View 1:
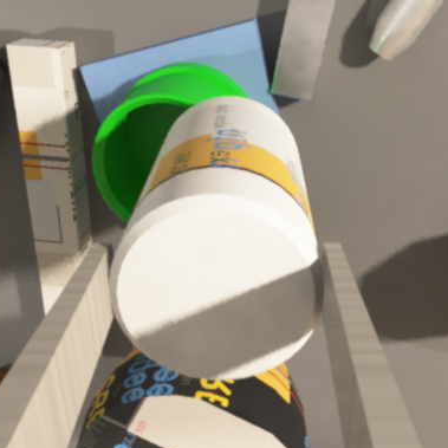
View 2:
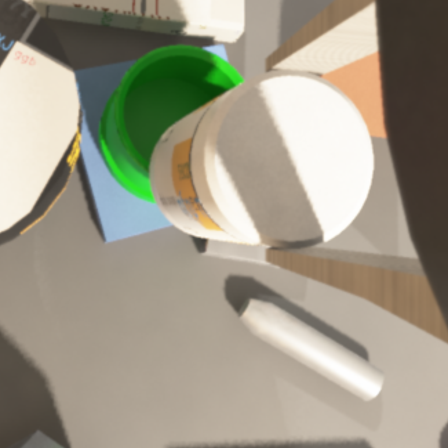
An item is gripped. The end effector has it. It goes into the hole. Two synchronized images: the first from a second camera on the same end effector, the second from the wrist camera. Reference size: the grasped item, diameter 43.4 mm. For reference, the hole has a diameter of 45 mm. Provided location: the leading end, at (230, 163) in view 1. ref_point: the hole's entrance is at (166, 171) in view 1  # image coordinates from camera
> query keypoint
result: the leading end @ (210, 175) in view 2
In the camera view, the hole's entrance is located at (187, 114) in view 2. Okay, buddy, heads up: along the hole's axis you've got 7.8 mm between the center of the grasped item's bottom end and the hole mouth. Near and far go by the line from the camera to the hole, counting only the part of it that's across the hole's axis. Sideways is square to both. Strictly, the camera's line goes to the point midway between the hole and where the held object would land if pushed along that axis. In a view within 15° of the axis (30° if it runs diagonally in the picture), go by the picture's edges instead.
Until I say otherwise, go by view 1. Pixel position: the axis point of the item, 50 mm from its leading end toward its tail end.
(223, 228)
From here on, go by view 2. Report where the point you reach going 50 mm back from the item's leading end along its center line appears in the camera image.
(252, 167)
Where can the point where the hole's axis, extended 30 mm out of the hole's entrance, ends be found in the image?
(206, 92)
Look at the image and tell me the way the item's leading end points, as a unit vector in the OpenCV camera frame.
[-0.36, 0.00, 0.93]
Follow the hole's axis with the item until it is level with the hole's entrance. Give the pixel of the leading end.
(205, 178)
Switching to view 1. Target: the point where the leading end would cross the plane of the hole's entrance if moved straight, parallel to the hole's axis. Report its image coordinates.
(233, 156)
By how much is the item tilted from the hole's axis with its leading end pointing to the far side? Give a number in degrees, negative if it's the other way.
4
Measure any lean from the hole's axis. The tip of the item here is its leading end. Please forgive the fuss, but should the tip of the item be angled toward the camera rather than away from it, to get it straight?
Yes
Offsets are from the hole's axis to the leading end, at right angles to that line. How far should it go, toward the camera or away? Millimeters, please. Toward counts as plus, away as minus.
-16.9 mm
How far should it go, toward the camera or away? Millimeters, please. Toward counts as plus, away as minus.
-16.9 mm
